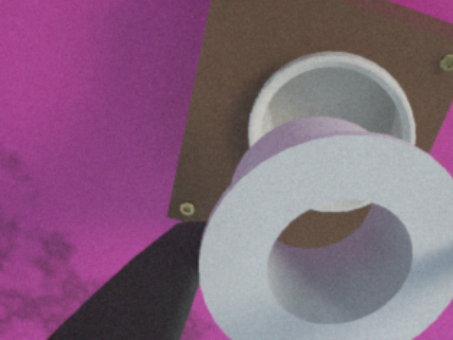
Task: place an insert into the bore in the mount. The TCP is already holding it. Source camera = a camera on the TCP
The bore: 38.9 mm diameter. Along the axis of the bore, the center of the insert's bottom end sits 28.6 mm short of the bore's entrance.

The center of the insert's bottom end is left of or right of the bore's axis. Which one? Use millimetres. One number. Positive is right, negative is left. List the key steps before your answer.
Leading end at (315, 197), bore at (331, 140)
Gap along the axis ≈ 28.6 mm
Pushed straight in, it lands at (319, 147)
Its miss has a component of 12.2 px left
Scale that way ≈ 3.67 px/mm
Offset = 12.2 / 3.67 = 3.3 mm
So: -3.3
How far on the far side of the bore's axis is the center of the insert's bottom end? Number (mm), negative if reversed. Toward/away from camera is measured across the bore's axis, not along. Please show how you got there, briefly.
Leading end at (315, 197), bore at (331, 140)
Gap along the axis ≈ 28.6 mm
Pushed straight in, it lands at (319, 147)
Its miss has a component of 8.2 px away from the camera
Scale that way ≈ 3.41 px/mm
Offset = 8.2 / 3.41 = 2.4 mm
So: +2.4
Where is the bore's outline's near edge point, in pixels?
(336, 69)
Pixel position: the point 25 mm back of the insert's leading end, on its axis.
(337, 255)
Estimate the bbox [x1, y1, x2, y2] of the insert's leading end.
[230, 117, 395, 266]
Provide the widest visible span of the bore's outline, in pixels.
143 px
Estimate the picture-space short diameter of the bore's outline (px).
133 px
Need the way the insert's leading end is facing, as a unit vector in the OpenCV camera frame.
[-0.21, -0.50, 0.84]
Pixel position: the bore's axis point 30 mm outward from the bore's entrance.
(330, 191)
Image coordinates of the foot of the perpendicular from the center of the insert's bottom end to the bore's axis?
(330, 188)
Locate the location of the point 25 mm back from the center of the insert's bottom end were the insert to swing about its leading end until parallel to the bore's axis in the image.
(310, 258)
